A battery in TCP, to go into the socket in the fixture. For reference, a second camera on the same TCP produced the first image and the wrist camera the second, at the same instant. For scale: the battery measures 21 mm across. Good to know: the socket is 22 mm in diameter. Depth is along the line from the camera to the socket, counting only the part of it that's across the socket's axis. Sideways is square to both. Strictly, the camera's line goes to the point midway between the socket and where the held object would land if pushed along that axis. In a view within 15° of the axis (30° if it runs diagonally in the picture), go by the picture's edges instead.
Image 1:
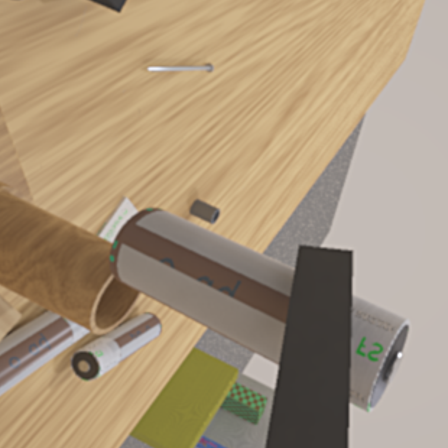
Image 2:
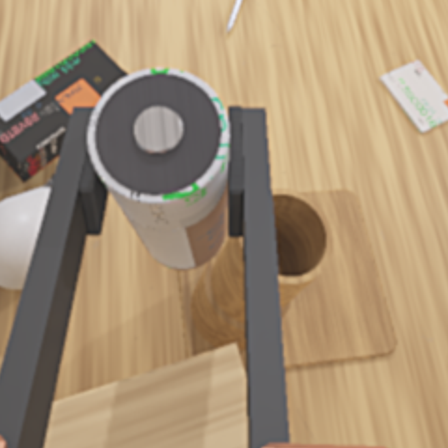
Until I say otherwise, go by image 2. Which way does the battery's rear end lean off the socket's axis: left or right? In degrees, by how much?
Left, 4°
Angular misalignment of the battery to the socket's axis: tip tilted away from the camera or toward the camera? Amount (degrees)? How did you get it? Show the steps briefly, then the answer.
Tip at (183, 225)
50 mm back along its center line: (168, 168)
If it were straight, that would be at (216, 132)
The difference has a component of 52.8 px toward the camera
At about 5.13 px/mm, that's 52.8 / 5.13 = 10.3 mm
Its rear end leans asin(10.3 / 50) = 12° that way, so its tip points away from the camera
So: Away, 12°
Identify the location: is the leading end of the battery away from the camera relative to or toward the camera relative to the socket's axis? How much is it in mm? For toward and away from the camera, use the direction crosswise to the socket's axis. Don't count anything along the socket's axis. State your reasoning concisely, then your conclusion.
Image 2: tip at (183, 225), socket at (286, 234)
Image 1: tip at (142, 245), socket at (121, 295)
Let g be the gap along the axis, d the offset away from image 2's camera, and s the offset to the right in image 2
s ≈ -23.2 mm
In image 2 it looks -14.2 mm out along the axis: 0.4 g + 0.9 d + 0.15 s = -14.2
In image 1 it looks -2.2 mm out along the axis: 0.91 g + 0.37 d + 0.19 s = -2.2
Solving: g = 8.9 mm, d = -15.9 mm
So: Toward, 15.9 mm
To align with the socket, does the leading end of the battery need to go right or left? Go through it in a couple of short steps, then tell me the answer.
Tip at (183, 225), socket at (286, 234)
Gap along the axis ≈ 8.9 mm
Pushed straight in, it lands at (179, 236)
Its miss has a component of 91.6 px left
Scale that way ≈ 3.94 px/mm
Offset = 91.6 / 3.94 = 23.2 mm
So: Right
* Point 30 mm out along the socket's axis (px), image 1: (209, 338)
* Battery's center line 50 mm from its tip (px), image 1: (309, 326)
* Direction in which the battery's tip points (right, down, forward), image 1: [-0.88, -0.35, 0.32]
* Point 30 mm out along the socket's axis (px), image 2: (319, 190)
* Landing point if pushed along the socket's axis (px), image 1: (112, 230)
